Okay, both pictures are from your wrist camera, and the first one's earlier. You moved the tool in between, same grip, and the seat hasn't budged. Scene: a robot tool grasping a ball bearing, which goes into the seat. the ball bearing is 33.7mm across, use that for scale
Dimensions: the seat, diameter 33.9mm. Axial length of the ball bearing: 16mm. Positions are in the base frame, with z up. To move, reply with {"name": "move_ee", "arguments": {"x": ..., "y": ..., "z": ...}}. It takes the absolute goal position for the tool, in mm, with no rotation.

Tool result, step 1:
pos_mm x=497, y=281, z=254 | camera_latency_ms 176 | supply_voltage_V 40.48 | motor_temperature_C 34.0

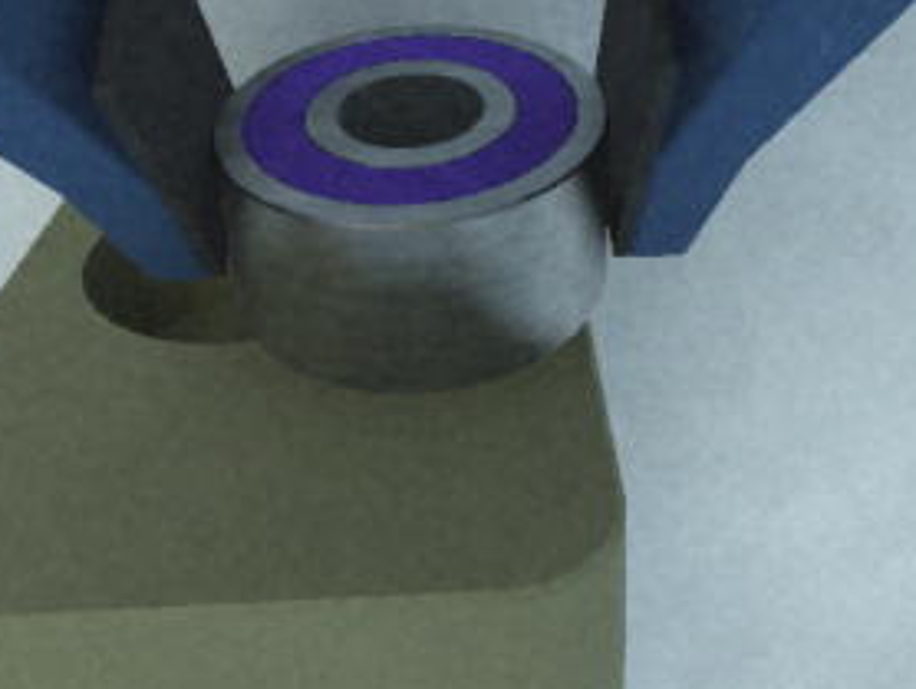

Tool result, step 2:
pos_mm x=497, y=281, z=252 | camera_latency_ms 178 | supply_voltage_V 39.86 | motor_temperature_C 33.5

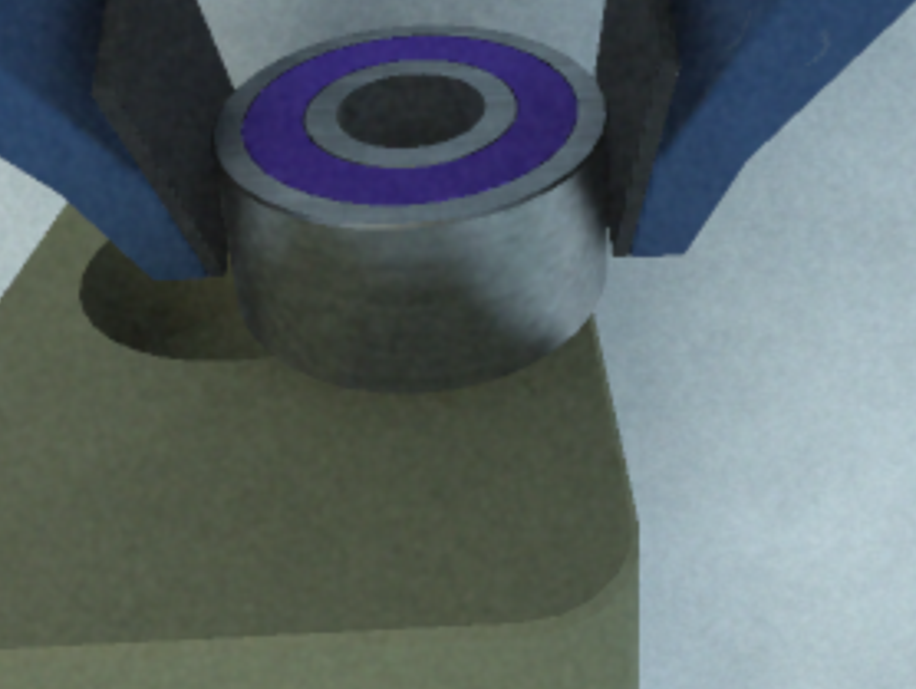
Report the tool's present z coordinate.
252 mm
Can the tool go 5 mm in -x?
{"name": "move_ee", "arguments": {"x": 492, "y": 281, "z": 252}}
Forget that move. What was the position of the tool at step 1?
x=497, y=281, z=254
